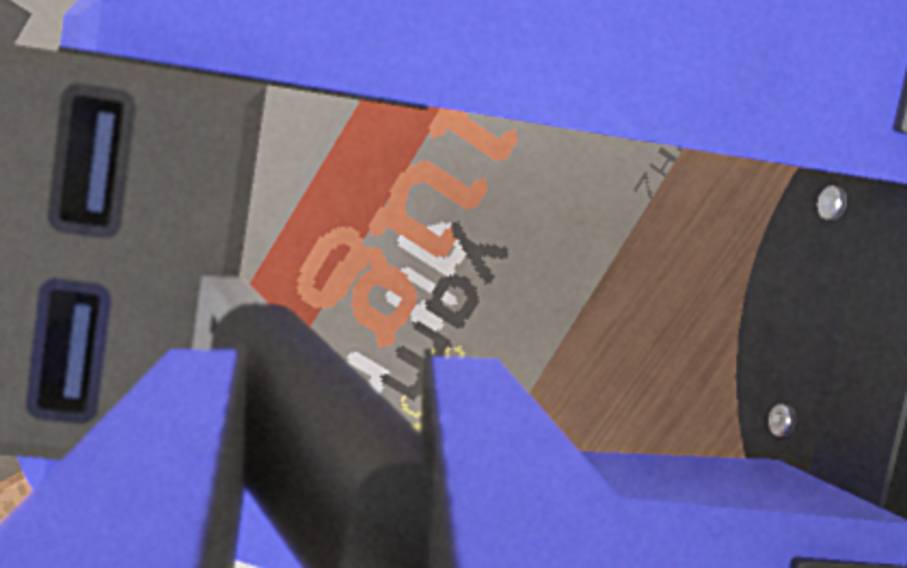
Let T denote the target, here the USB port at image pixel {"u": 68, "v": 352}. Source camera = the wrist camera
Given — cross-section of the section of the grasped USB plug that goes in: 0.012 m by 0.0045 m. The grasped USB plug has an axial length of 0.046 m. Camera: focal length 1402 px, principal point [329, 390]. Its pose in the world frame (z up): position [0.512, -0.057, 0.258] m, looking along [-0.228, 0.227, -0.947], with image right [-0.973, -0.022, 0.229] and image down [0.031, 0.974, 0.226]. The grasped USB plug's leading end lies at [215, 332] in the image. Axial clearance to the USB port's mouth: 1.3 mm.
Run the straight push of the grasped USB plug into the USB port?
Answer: Not yet. Swing the grasped USB plug's rear end 11° left and 9° up in the image, pivoting on its tip. Roll it 2° clockwise, as seen from its rear end. Shift the grasped USB plug 14.9 mm left and 1.8 mm down in the image. Then push it straight in.

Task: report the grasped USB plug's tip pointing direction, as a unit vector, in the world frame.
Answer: [0.14, -0.16, -0.98]

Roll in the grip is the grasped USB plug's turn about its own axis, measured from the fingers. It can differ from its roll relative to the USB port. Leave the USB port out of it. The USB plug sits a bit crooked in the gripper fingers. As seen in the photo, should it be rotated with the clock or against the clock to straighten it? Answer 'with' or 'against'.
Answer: against

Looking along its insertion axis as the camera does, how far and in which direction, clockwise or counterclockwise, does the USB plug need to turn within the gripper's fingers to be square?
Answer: It needs to turn 8° counterclockwise in the fingers.

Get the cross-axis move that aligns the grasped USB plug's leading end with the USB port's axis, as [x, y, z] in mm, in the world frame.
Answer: [14.8, 2.1, -0.8]

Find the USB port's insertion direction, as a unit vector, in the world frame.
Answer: [-0.05, 0.00, -1.00]

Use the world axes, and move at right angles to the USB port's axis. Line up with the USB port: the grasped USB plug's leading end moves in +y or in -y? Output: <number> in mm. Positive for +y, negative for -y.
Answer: 2.1
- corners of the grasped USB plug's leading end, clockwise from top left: [201, 275], [243, 277], [228, 387], [186, 386]
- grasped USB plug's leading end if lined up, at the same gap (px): [68, 354]
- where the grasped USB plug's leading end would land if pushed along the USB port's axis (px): [213, 330]
